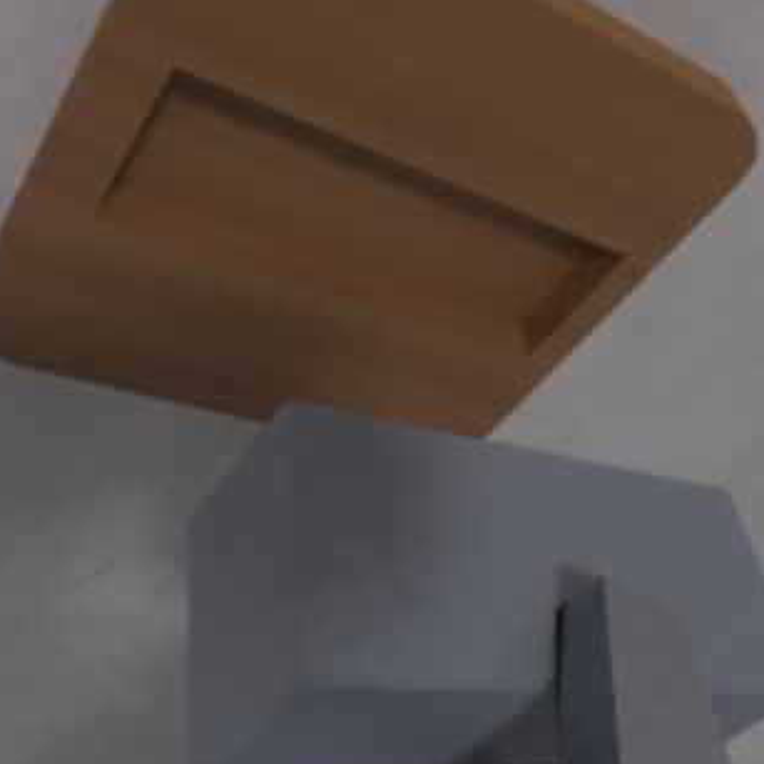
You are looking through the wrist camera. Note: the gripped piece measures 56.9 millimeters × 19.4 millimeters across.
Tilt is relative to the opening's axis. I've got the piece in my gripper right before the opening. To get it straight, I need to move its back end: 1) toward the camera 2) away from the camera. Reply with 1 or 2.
1
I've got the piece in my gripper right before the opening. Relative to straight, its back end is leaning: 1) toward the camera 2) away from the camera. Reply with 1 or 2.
2
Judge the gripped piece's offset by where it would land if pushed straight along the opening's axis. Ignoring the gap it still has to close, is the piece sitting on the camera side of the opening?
No
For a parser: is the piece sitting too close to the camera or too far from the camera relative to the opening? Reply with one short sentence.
It is too far from the camera.
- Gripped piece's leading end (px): (488, 497)
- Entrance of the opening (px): (383, 238)
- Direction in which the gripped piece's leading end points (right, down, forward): [-0.24, -0.69, 0.68]
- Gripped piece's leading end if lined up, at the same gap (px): (405, 446)
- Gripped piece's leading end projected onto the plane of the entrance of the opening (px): (452, 295)
